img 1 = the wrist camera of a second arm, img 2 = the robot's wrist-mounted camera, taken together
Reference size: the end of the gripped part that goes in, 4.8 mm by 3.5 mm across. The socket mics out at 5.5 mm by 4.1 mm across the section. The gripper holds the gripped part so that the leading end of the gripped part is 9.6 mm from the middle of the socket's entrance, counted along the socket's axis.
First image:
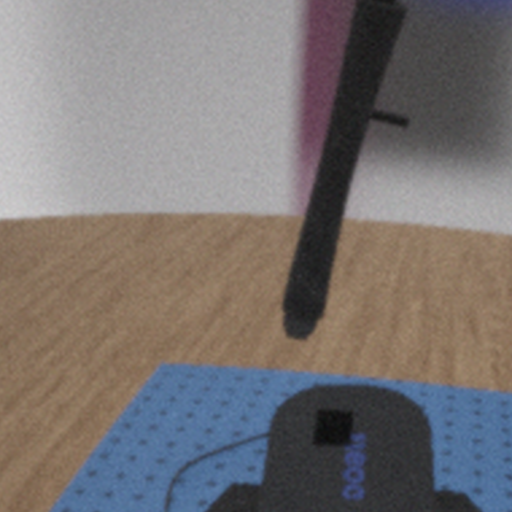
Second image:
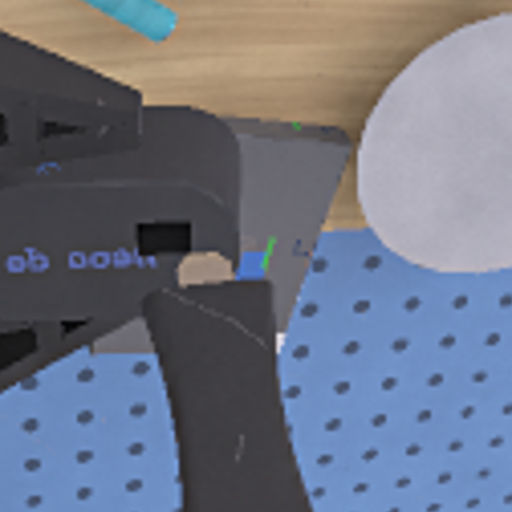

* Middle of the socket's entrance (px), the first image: (333, 427)
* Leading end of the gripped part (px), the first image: (296, 333)
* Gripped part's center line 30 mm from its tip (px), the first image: (367, 49)
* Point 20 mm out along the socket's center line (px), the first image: (338, 273)
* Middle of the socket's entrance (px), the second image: (164, 238)
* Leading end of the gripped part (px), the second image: (201, 260)
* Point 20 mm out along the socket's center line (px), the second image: (151, 367)
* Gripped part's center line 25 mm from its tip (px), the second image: (240, 481)
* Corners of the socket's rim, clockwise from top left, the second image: (136, 223), (191, 221), (191, 254), (137, 255)
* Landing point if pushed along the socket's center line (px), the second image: (204, 204)
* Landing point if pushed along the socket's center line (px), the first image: (298, 400)
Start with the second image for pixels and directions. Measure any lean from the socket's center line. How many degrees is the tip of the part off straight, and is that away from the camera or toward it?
10°, toward the camera
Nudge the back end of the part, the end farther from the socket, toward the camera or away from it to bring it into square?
Toward the camera
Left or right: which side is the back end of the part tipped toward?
Right
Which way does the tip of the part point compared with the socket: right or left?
Left
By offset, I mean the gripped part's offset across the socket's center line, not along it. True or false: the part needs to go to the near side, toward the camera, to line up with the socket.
False
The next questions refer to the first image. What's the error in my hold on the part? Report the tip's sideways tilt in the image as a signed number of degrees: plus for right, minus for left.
-11°
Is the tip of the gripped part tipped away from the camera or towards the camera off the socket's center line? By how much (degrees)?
Towards, 8 deg
